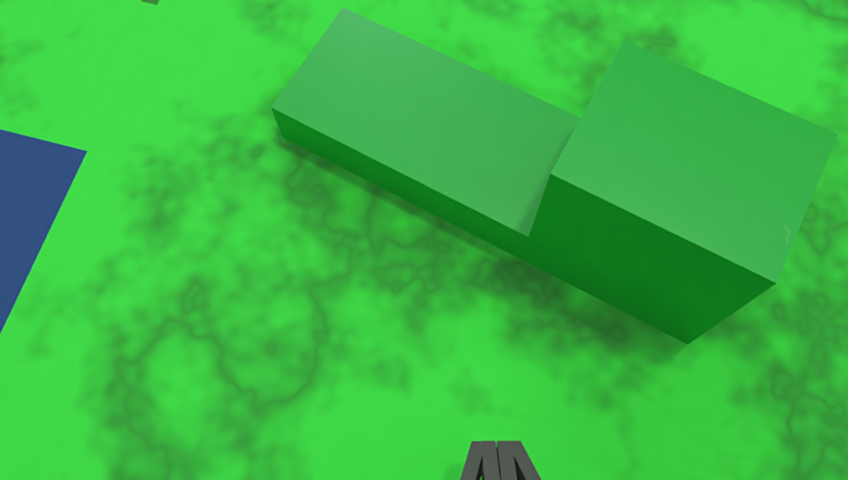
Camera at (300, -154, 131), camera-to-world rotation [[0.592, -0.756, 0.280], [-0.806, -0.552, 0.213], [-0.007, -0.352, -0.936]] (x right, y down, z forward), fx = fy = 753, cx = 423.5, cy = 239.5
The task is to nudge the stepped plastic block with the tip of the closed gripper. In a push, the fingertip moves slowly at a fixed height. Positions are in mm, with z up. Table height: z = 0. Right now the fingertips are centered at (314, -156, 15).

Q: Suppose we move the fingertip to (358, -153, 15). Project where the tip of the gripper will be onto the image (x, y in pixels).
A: (627, 224)

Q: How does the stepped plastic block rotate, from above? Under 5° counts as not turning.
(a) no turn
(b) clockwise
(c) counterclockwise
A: c
